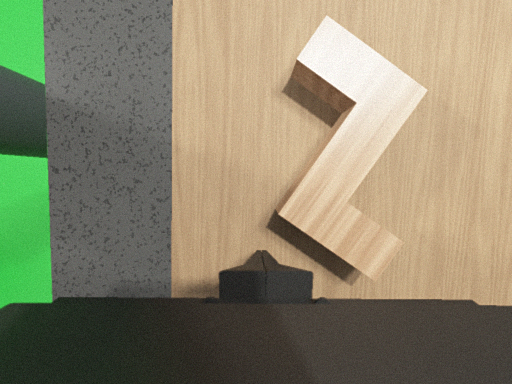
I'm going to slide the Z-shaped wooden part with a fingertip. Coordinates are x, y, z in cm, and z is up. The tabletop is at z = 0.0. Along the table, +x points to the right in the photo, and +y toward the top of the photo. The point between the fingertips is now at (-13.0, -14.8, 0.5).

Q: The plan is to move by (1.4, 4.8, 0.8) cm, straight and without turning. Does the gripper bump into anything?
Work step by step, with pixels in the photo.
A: Path of the gripper's tip: (261, 256) to (289, 167)
Height above the table: 0.5 cm to 1.3 cm
After 2.1 cm, a finger hits the Z-shaped wooden part at (283, 216).
Answer: Yes.
